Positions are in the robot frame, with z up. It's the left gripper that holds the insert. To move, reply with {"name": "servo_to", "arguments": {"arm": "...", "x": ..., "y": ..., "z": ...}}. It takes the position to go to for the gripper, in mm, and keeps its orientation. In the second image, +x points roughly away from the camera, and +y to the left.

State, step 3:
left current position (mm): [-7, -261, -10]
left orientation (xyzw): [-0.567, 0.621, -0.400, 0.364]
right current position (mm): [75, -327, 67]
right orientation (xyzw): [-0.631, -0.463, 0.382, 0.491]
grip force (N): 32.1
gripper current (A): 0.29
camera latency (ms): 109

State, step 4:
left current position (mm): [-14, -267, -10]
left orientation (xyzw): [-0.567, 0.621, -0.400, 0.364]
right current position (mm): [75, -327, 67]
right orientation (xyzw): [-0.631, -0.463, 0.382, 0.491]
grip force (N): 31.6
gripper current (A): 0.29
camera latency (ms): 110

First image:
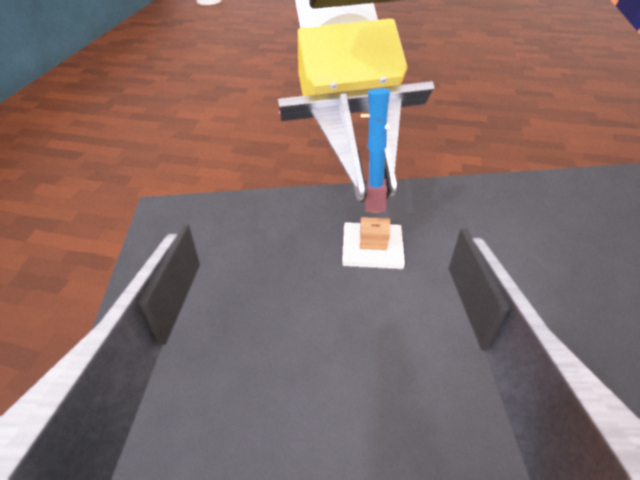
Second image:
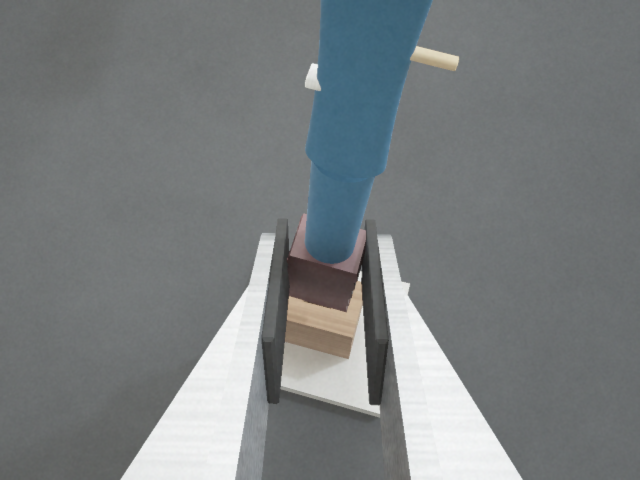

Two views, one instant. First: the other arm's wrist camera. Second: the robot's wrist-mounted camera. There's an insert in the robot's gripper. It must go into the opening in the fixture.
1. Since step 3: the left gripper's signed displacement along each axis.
[-7, -6, 0]
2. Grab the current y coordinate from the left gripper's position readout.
-267
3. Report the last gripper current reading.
0.29 A
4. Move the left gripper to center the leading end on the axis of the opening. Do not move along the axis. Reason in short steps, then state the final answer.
Now at [-14, -267, -10]
Move by [2, 1, 0]
x: -14 + 2 = -12
y: -267 + 1 = -266
z: -10 + 0 = -10
Answer: {"name": "servo_to", "arguments": {"arm": "left", "x": -12, "y": -266, "z": -10}}
